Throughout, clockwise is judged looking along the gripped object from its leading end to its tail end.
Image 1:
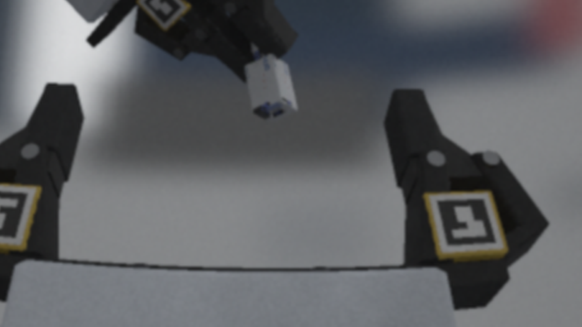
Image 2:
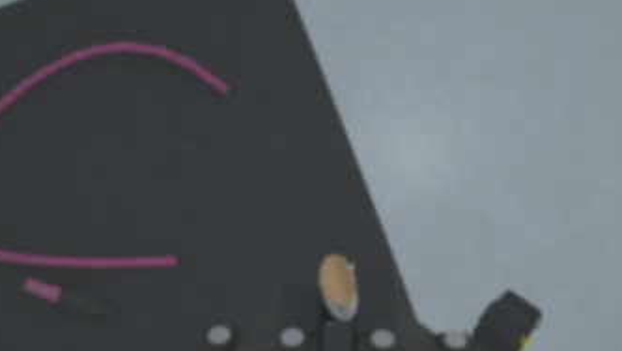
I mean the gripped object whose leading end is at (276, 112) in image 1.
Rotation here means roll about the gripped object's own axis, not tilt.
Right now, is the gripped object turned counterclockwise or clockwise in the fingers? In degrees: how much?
clockwise, 17°
